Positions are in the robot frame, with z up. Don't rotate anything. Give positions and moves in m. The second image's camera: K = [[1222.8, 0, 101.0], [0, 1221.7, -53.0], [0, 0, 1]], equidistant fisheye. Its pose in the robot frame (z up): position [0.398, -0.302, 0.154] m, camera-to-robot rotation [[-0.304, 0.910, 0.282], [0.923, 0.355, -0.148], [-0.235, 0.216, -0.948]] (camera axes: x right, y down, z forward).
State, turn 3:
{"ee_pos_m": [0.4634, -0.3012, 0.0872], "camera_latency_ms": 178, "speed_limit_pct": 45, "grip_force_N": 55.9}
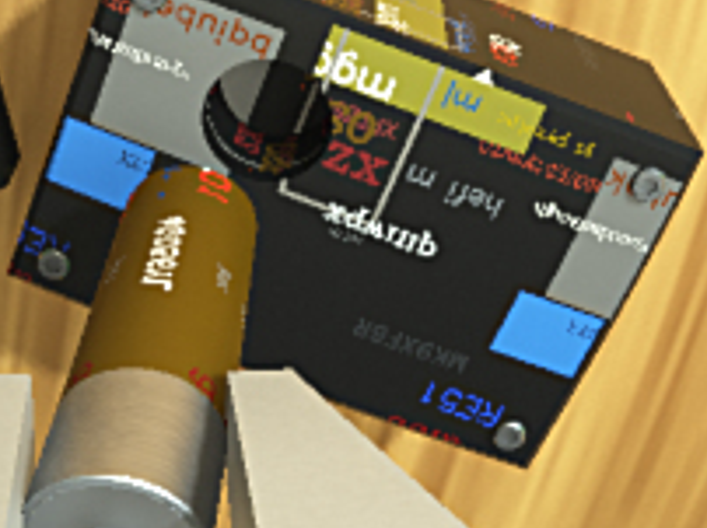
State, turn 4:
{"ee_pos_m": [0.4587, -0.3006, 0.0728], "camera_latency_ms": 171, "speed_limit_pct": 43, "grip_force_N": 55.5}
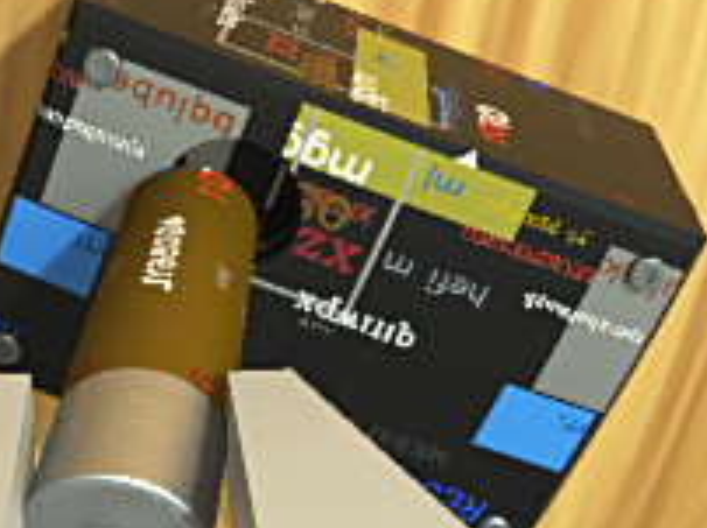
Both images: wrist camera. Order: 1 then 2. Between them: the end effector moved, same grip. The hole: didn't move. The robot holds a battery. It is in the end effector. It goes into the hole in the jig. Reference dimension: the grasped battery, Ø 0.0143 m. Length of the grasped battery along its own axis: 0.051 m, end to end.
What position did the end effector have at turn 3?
[0.4634, -0.3012, 0.0872]
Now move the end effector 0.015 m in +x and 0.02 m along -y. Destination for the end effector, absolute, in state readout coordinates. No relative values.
[0.4737, -0.3206, 0.0728]
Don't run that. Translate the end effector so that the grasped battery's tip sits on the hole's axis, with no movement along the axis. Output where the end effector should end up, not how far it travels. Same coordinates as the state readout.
[0.4555, -0.2973, 0.0728]
